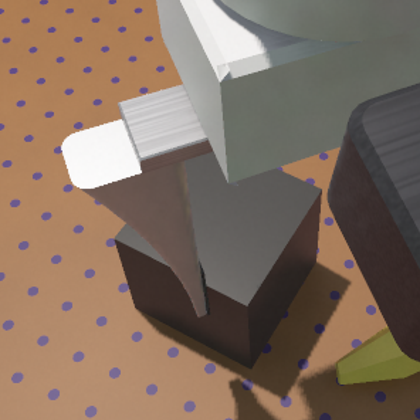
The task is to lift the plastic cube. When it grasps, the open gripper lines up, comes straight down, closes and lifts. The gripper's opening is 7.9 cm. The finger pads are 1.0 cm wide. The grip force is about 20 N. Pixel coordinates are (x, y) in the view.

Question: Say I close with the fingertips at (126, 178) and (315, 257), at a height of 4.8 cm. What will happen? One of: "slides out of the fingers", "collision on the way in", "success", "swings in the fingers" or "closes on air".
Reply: success
